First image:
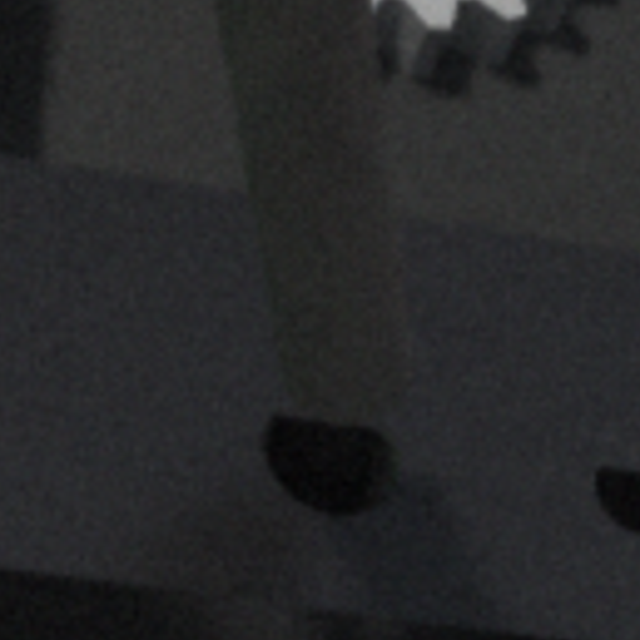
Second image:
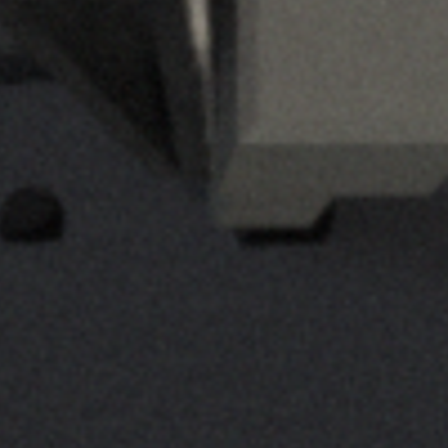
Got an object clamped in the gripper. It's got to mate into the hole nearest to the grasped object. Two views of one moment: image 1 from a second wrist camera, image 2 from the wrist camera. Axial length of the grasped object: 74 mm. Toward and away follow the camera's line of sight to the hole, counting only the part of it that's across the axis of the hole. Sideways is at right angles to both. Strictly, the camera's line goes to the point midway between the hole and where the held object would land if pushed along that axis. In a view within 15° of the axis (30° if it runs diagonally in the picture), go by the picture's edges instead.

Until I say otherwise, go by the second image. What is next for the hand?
Tilt the object's rear end 8 degrees toward the bottom of the picture and 19 degrees further from the camera, pivoting on its tip. Move the object 0.6 mm toward the bottom of the picture and 1.5 mm further from the camera. Then push it straight in.
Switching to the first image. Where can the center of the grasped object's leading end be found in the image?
(347, 368)
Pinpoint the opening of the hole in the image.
(330, 451)
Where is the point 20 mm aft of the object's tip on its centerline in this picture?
(320, 182)
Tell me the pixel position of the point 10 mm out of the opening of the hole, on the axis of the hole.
(370, 372)
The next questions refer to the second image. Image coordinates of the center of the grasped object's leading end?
(263, 195)
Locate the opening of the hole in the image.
(279, 210)
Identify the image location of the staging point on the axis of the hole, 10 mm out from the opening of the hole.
(244, 196)
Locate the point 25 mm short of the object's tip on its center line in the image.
(287, 152)
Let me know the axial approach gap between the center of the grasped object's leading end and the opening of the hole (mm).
10.1
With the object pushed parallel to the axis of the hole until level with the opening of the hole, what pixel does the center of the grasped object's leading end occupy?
(298, 209)
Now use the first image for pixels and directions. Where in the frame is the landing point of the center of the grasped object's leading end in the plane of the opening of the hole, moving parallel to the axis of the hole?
(308, 448)
